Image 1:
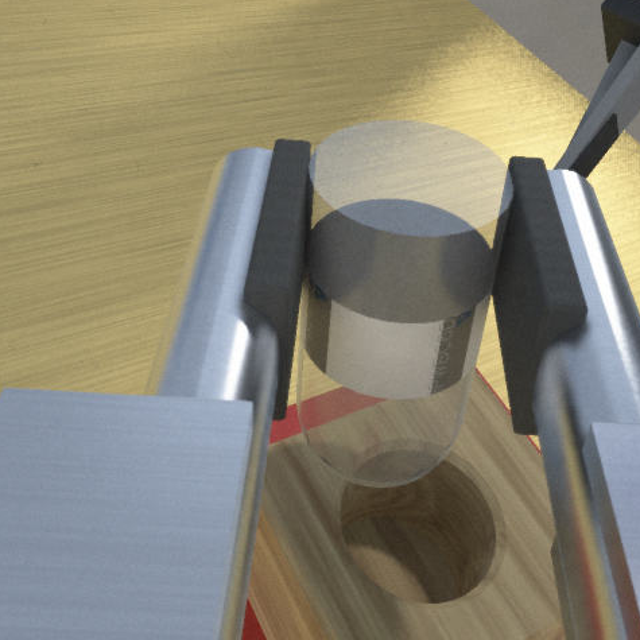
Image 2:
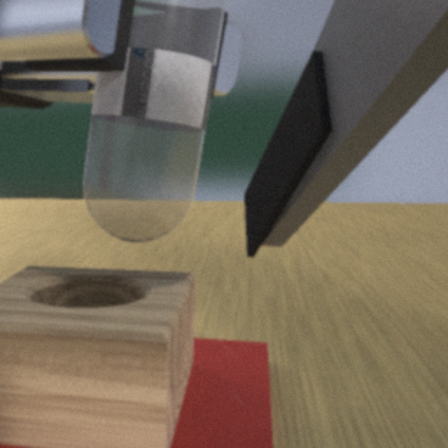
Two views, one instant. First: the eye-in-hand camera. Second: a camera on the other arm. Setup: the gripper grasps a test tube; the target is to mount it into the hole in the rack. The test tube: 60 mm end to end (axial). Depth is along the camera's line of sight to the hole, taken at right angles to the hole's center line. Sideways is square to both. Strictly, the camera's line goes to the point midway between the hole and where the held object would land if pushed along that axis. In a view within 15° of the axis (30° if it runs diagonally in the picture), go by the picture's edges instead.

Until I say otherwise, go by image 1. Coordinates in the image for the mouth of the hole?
(421, 516)
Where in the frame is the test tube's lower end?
(374, 450)
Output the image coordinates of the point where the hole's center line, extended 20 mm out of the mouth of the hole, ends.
(452, 453)
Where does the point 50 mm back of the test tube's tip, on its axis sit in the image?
(404, 227)
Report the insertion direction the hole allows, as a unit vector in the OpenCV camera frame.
[-0.24, 0.78, 0.58]
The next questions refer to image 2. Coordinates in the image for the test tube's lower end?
(131, 240)
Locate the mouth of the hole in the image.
(88, 289)
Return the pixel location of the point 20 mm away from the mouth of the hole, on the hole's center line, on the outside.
(86, 212)
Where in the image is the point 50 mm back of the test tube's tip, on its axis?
(160, 38)
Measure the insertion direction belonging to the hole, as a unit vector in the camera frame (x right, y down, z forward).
[0.02, 0.97, 0.25]
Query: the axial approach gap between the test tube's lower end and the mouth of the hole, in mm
12 mm
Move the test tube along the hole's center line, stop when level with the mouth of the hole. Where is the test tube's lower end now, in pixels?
(131, 284)
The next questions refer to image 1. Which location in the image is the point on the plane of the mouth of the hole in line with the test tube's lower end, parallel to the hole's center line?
(359, 487)
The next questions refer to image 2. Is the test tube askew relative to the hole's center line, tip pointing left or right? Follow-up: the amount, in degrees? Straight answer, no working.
left, 9°
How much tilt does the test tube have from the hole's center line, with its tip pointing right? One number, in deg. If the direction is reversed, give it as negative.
-9
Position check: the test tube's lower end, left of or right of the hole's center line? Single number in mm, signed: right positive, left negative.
11
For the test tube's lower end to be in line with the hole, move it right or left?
left
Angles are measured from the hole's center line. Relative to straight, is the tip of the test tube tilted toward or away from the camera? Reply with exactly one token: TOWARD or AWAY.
TOWARD
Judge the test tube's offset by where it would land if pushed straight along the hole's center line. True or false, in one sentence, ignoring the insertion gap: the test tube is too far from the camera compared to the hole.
True, it is too far from the camera.
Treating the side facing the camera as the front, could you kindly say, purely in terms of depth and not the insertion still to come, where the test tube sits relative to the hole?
Behind it
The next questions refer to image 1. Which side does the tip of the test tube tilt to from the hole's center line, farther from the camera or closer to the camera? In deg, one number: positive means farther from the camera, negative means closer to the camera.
0
